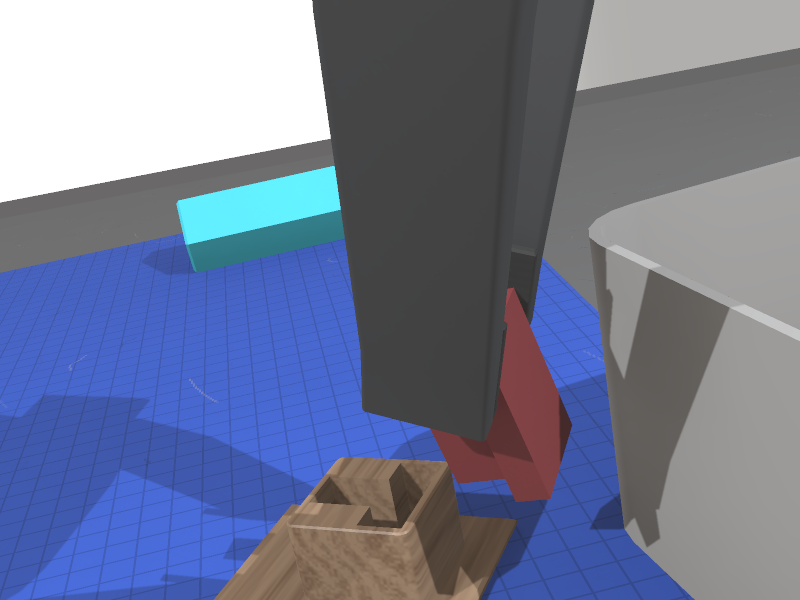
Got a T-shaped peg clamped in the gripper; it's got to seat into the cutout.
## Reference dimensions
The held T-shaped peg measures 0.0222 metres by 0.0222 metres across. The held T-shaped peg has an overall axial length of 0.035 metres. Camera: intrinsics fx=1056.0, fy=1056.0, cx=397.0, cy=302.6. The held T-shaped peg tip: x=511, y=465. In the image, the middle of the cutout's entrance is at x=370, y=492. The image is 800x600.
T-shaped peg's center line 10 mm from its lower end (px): x=493, y=428
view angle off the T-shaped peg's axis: 55°
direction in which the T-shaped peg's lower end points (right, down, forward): [0.40, 0.82, 0.42]
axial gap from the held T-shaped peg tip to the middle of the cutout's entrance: 0.0087 m
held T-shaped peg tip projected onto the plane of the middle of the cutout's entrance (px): x=517, y=502

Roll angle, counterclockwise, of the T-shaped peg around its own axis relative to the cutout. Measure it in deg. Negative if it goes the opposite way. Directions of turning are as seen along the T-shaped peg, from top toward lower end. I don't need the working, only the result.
0

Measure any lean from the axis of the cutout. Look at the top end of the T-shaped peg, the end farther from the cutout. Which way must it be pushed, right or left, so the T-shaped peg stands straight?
Right

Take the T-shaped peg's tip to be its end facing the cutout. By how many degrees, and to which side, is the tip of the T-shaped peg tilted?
14° to the right

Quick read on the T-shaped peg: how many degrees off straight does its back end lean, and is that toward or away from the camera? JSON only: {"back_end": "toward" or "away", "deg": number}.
{"back_end": "toward", "deg": 5}

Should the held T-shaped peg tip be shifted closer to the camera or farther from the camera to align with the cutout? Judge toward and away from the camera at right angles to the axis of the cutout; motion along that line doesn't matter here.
farther

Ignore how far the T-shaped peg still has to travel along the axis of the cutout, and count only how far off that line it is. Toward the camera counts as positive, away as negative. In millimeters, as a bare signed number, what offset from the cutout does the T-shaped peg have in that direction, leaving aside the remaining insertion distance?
15.2
